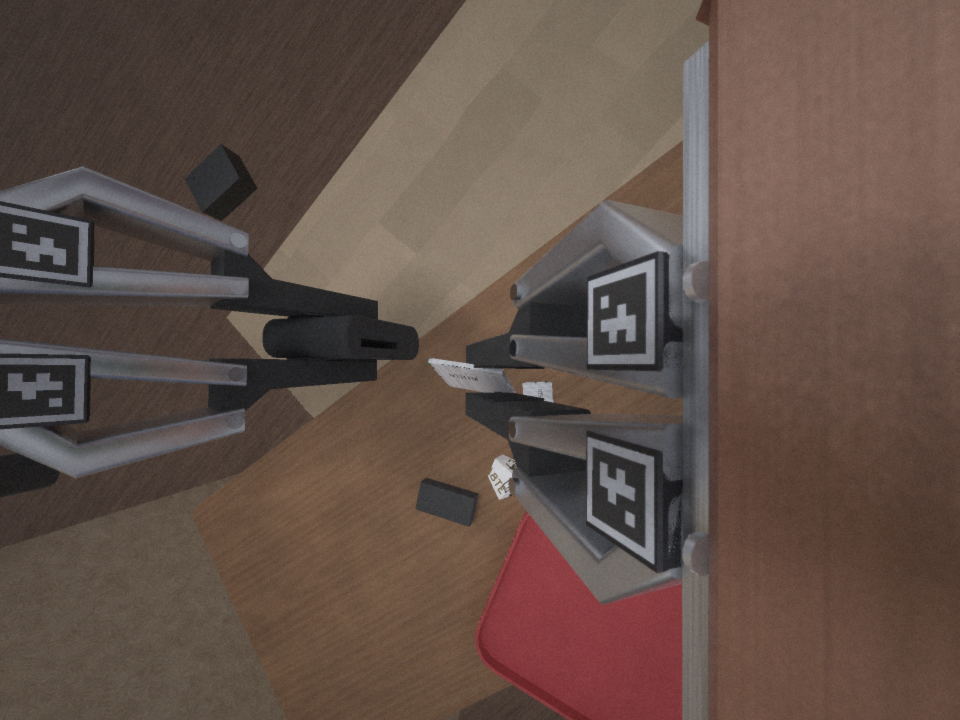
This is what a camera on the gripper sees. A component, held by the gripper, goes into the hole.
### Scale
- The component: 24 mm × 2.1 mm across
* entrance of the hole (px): (381, 344)
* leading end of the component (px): (440, 372)
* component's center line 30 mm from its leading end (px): (505, 383)
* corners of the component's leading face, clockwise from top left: (429, 357), (450, 382), (449, 386), (427, 362)
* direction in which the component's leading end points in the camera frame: [-0.91, -0.13, 0.39]
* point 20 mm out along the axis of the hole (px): (424, 344)

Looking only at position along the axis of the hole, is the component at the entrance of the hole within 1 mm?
no
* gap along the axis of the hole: 19.1 mm
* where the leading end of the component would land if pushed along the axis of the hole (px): (401, 372)
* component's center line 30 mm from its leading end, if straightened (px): (507, 374)

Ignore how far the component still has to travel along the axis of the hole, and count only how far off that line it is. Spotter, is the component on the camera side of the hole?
No

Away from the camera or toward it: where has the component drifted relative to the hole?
Away from it

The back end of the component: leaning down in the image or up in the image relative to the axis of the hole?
down

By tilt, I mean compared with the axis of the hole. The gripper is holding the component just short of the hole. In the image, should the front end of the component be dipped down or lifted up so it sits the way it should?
down

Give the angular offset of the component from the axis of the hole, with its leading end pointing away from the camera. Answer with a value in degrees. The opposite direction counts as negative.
4

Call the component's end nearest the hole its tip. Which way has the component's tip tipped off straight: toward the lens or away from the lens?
Away from the lens, by 4°.

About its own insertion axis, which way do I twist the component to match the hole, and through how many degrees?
Counterclockwise, through 26 degrees.

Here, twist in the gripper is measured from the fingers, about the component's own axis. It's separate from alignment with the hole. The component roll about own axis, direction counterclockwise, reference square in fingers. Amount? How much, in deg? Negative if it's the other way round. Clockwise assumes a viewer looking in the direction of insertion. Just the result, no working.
-27
